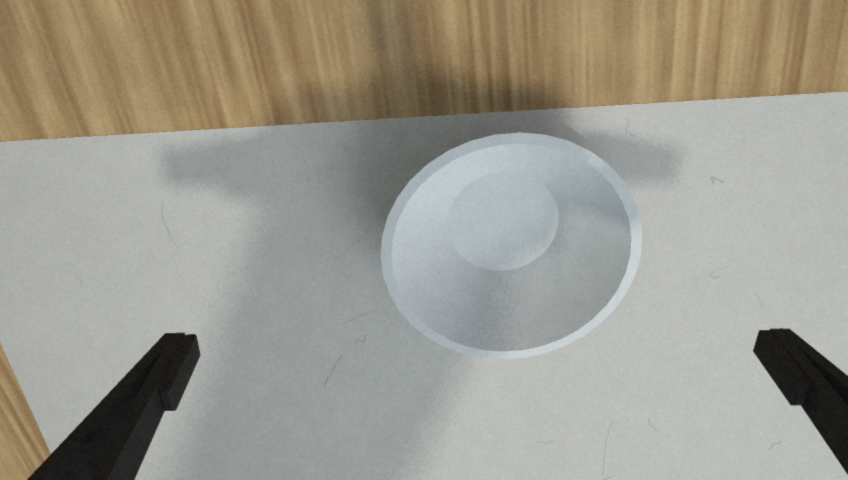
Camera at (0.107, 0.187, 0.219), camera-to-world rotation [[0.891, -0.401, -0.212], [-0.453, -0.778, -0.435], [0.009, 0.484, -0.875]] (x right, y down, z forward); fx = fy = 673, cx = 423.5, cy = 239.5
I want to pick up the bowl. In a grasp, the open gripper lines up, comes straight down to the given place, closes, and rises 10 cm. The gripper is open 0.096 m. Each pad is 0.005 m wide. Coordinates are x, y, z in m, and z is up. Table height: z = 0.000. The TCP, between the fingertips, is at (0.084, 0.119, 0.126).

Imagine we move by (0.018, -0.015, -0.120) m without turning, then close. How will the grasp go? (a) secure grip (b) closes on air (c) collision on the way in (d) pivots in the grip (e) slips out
e
